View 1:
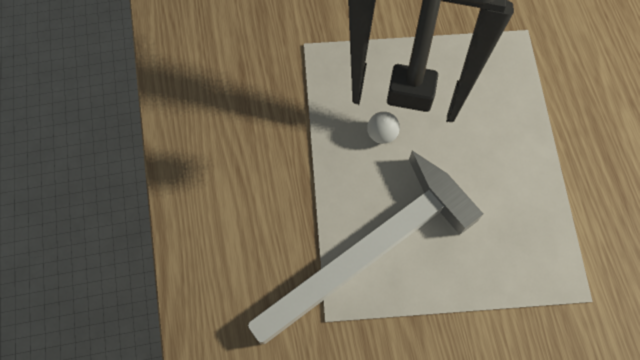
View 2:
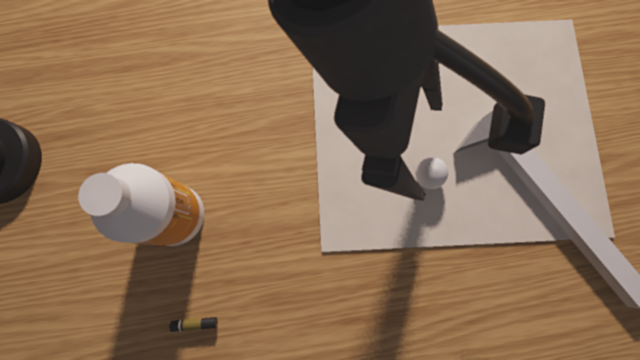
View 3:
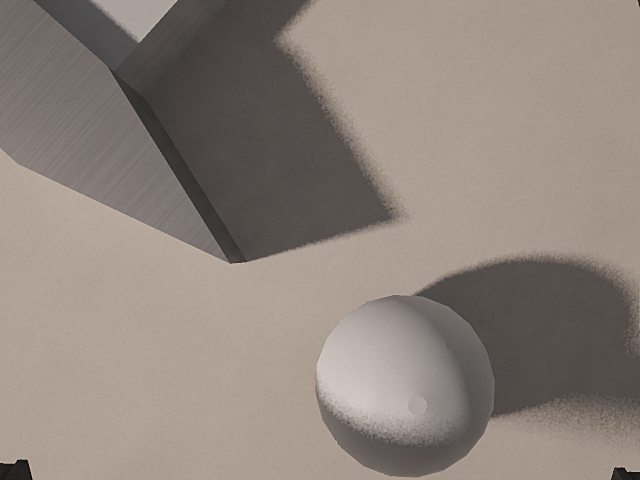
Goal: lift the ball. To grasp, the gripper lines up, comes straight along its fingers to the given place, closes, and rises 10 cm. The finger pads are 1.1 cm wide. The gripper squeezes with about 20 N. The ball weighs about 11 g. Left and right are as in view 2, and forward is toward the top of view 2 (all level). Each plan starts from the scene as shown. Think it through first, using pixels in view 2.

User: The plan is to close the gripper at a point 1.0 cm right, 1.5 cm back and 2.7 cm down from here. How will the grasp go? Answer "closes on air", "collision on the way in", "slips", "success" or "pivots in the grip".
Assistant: Open fingertips: (424, 212) and (439, 134)
Their height above the table: 1.0 cm
Way in: clear.
The fingers overlap it by 2.3 cm from their tips.
Width at the pads: 3.1 cm
Once gripped, the pads press on it head-on.
Weight: about 11 g
Center of mass: (431, 173)
The pads can hold that.
Answer: success

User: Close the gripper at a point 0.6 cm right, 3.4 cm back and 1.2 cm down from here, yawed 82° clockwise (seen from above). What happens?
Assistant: Open fingertips: (390, 184) and (476, 192)
Their height above the table: 2.4 cm
Way in: clear.
The fingers overlap it by 0.9 cm from their tips.
They meet a corner or a slope.
That's too steep for friction to hold.
Answer: It slips out as the fingers close.

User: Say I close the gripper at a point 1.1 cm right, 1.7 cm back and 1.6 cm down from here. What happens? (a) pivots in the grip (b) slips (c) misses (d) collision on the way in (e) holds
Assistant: Open fingertips: (428, 212) and (443, 132)
Their height above the table: 2.0 cm
Way in: clear.
The fingers overlap it by 1.4 cm from their tips.
Width at the pads: 3.1 cm
Once gripped, the pads press on it about 10° from head-on.
Weight: about 11 g
Center of mass: (431, 173)
The pads can hold that.
Answer: e

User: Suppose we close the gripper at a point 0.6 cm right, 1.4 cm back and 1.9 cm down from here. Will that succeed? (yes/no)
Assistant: Open fingertips: (421, 209) and (437, 130)
Their height above the table: 1.7 cm
Way in: clear.
The fingers overlap it by 1.4 cm from their tips.
Width at the pads: 3.1 cm
Once gripped, the pads press on it about 10° from head-on.
Weight: about 11 g
Center of mass: (431, 173)
The pads can hold that.
Answer: yes

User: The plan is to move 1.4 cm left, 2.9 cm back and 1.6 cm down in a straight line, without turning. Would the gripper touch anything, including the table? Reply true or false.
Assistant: Path of the gripper's tip: (428, 151) to (411, 183)
Height above the table: 3.6 cm to 2.0 cm
Nothing is in the way.
Answer: false
